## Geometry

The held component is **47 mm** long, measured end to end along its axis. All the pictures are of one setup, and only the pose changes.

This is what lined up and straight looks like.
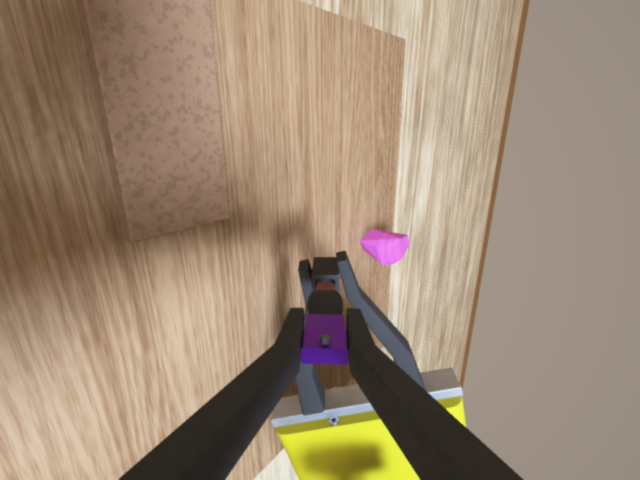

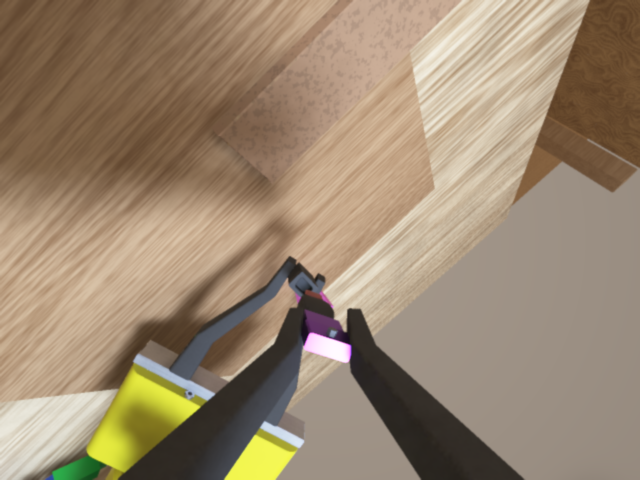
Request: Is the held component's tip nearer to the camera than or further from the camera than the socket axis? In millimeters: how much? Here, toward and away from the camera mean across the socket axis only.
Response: Nearer, 1 mm
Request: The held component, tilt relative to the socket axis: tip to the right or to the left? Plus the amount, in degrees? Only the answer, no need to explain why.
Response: 0°
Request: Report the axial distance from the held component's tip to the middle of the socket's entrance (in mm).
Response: 21 mm

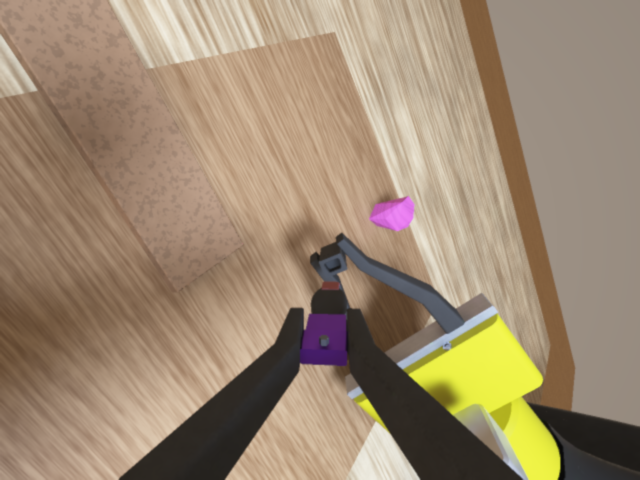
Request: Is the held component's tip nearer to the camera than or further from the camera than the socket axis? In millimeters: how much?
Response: Nearer, 2 mm
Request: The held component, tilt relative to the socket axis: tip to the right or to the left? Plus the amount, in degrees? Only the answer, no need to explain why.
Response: Right, 2°
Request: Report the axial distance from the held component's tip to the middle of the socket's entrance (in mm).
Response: 28 mm

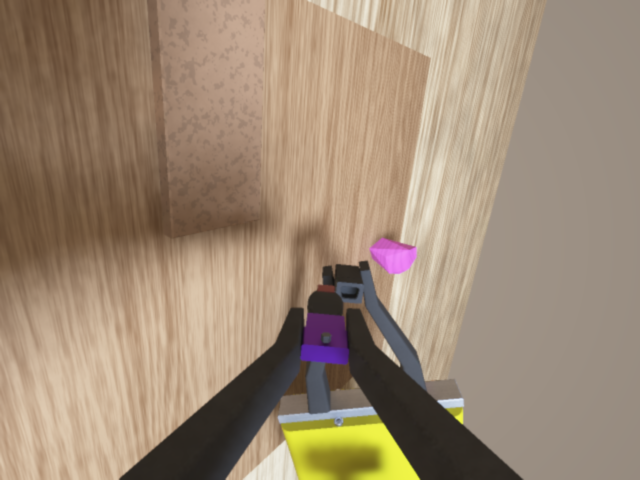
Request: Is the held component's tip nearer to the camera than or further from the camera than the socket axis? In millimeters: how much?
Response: Nearer, 6 mm
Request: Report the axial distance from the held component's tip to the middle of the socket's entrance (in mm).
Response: 8 mm

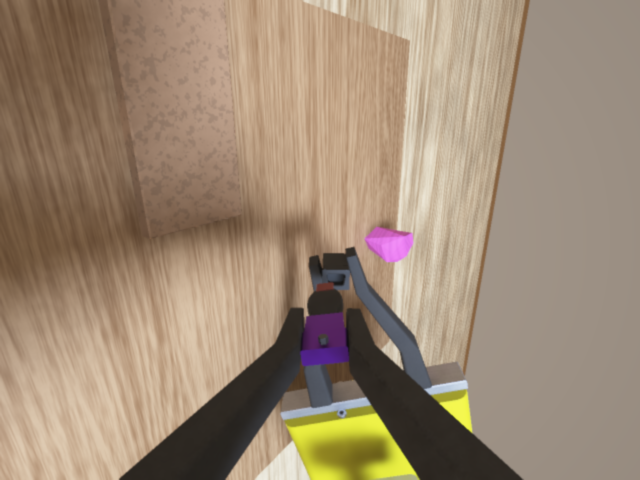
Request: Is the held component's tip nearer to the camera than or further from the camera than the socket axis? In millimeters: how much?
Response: 0 mm
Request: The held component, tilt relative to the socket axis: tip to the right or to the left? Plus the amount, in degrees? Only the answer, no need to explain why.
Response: 0°
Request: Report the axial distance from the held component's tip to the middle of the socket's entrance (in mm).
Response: 6 mm

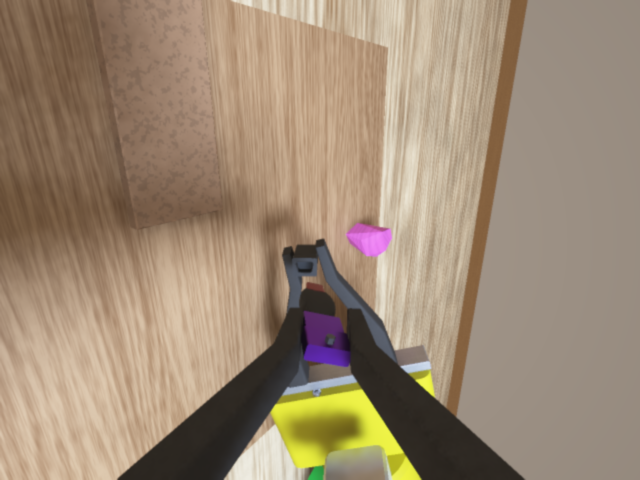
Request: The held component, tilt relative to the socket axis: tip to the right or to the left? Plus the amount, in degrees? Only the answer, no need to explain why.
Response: Left, 7°
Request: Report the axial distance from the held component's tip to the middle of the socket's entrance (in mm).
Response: 23 mm

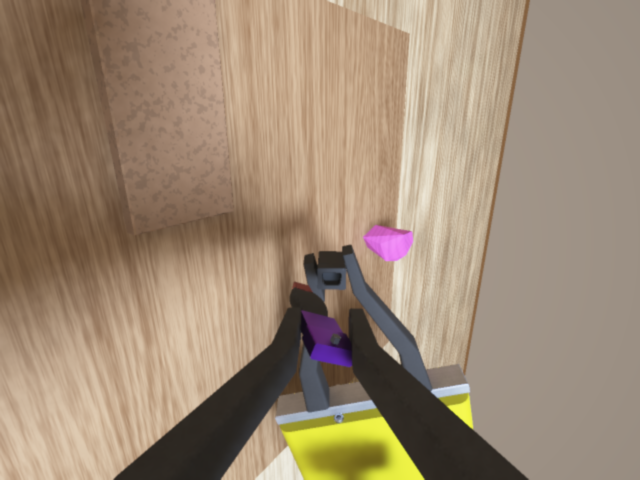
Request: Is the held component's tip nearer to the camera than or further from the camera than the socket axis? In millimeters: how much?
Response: Further, 4 mm
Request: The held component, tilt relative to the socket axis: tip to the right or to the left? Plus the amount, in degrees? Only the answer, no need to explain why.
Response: Left, 16°
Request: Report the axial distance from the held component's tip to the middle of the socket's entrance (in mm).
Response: 1 mm

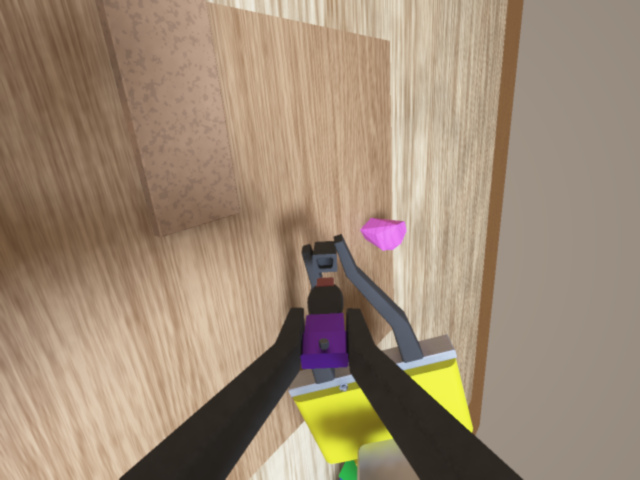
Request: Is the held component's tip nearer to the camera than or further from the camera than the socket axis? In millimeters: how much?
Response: Nearer, 1 mm
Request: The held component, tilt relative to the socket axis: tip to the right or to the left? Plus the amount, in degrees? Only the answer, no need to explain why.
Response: Left, 1°
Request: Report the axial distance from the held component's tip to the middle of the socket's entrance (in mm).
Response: 26 mm
